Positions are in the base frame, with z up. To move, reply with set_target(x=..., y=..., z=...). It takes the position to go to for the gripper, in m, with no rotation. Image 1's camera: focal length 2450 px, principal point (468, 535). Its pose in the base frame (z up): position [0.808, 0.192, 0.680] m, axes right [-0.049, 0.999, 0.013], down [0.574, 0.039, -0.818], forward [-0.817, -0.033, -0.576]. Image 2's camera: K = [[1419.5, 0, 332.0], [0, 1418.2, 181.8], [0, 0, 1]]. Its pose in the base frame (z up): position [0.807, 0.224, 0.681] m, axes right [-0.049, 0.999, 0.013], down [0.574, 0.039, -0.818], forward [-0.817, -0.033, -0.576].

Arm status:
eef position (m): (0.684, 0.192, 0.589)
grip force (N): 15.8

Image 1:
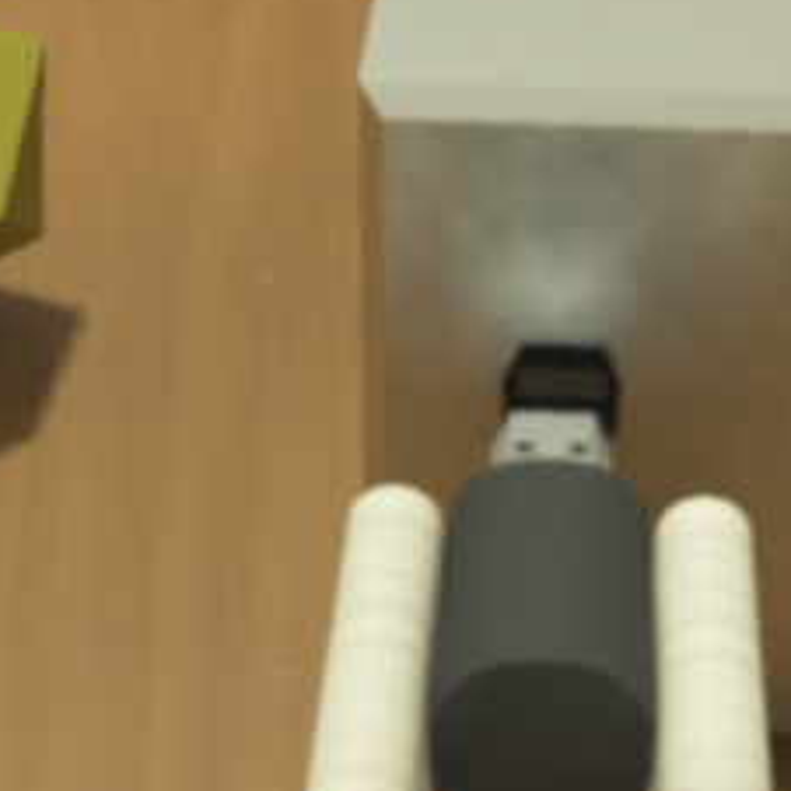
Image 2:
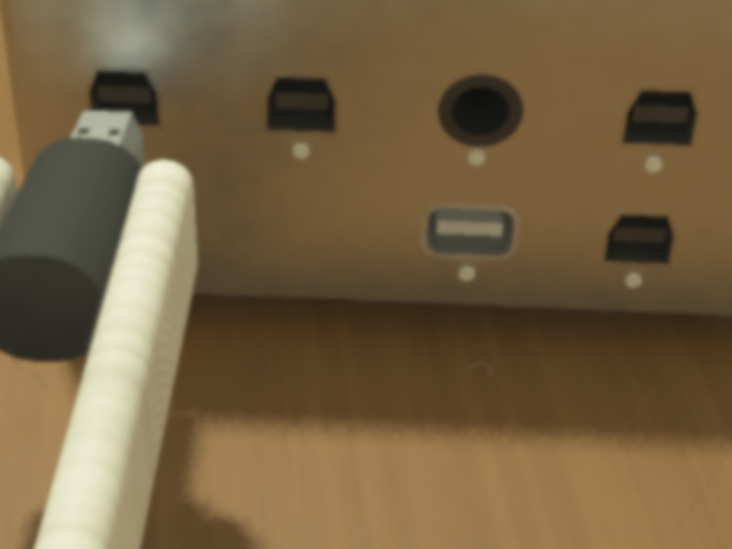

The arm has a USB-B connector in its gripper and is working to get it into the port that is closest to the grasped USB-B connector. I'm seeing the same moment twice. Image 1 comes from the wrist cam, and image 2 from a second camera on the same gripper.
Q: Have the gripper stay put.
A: set_target(x=0.684, y=0.192, z=0.589)
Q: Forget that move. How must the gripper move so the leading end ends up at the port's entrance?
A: set_target(x=0.677, y=0.193, z=0.590)
